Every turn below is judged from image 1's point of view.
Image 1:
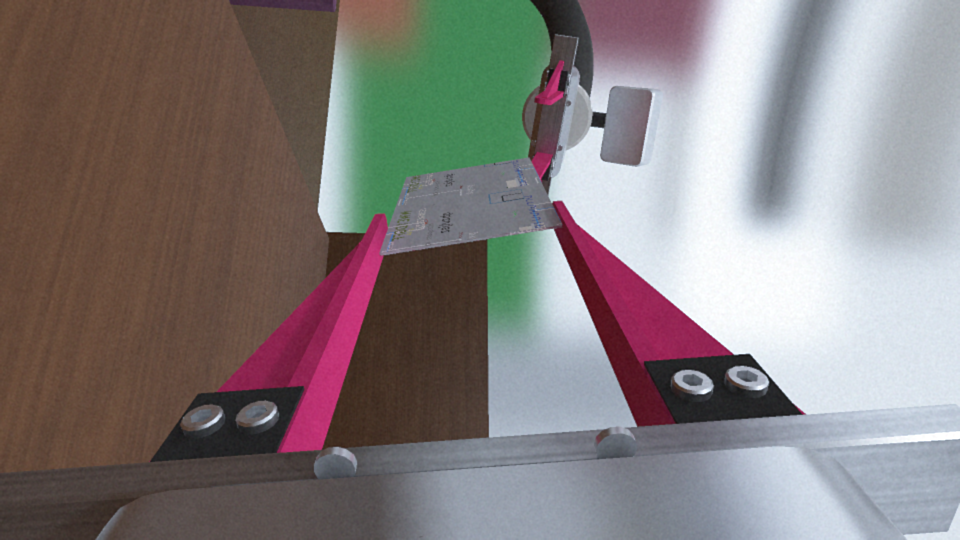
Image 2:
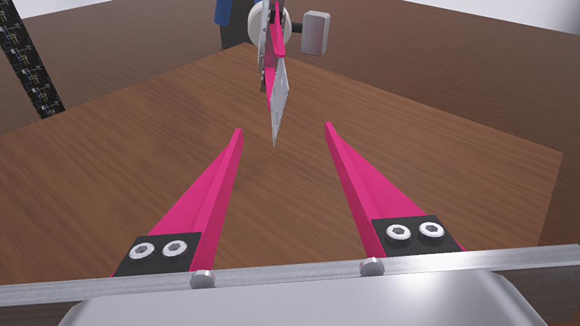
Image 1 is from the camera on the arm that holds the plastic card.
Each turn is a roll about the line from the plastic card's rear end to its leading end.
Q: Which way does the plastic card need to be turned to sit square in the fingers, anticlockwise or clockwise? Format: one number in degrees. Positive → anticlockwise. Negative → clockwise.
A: -5
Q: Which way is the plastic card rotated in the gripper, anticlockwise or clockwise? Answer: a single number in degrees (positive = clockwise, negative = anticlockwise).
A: -5
